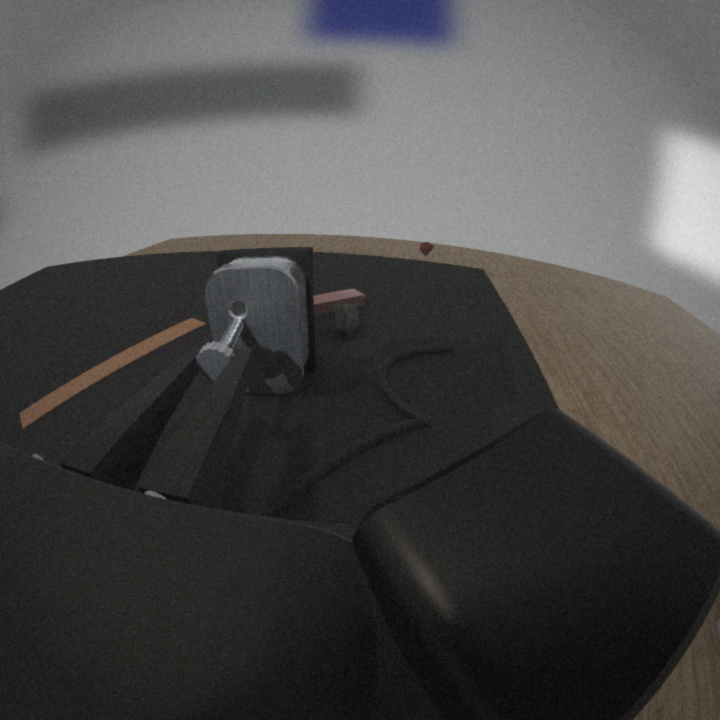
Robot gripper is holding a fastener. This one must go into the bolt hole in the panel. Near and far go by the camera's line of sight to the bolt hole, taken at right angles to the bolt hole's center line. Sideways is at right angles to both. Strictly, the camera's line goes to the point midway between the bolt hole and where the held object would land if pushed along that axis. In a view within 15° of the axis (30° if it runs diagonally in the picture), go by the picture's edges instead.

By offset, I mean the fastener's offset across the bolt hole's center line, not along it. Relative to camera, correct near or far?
Near

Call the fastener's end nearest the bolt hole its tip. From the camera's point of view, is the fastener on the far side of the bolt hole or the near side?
The far side

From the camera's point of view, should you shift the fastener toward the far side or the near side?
The near side

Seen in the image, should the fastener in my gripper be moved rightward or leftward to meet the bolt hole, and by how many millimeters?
Leftward, 4 mm

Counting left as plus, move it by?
4 mm

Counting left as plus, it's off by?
-4 mm

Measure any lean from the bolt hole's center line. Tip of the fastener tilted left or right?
Left
